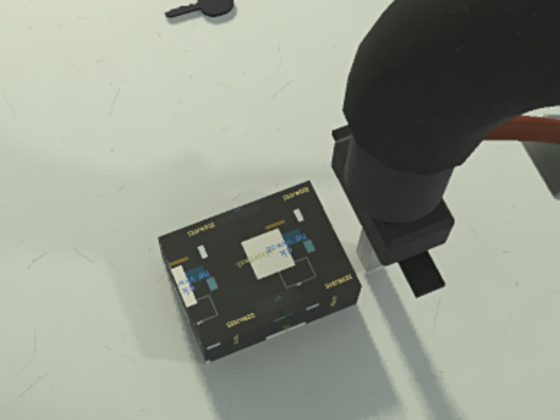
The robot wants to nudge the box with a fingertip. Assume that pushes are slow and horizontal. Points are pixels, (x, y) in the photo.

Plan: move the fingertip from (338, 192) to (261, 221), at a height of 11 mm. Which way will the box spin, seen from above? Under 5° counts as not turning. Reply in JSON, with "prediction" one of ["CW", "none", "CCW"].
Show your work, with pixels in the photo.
In the photo, it goes mostly left.
The center of mass is at (258, 270).
The push's line passes above the center of mass.
Pushing left, above the center of mass, turns it counterclockwise.
Answer: {"prediction": "CCW"}
